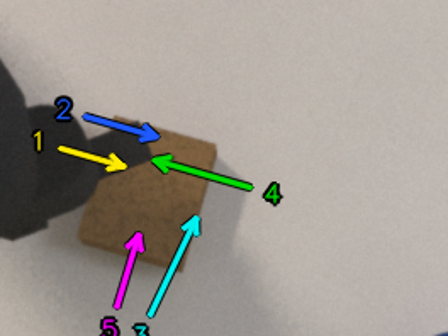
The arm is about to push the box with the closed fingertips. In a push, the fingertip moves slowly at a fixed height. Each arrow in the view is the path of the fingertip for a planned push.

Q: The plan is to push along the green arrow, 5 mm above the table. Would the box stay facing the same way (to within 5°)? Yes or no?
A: No
